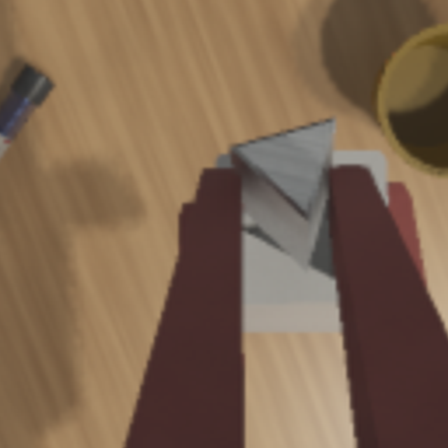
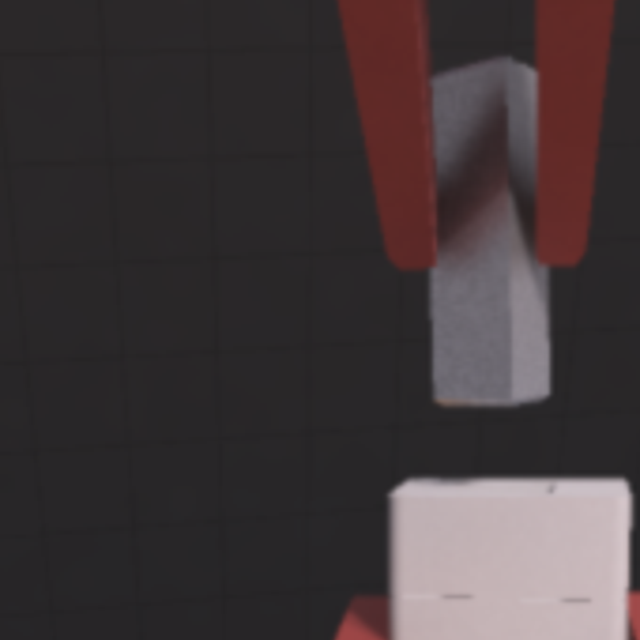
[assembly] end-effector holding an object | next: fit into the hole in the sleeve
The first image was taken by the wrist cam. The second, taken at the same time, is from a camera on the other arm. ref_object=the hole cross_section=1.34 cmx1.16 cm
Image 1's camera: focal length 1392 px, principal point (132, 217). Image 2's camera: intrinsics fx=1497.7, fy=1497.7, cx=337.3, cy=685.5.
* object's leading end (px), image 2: (498, 403)
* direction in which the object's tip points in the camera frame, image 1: [0.12, 0.21, 0.97]
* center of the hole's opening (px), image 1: (301, 226)
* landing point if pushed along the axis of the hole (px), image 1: (290, 236)
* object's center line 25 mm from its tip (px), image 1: (291, 169)
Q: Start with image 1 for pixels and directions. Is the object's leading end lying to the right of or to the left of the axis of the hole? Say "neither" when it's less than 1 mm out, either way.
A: left
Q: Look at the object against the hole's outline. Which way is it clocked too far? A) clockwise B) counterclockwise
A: A
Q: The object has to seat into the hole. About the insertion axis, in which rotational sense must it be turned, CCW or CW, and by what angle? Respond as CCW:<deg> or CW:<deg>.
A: CCW:16
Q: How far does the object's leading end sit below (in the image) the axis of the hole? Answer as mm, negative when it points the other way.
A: 1
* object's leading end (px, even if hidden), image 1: (292, 221)
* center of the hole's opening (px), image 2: (512, 487)
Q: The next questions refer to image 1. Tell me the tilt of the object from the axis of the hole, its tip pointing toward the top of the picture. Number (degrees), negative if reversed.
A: 1
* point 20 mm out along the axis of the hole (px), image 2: (516, 264)
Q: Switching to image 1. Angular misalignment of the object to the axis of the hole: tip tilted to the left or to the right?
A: right
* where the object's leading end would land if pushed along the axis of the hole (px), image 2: (497, 488)
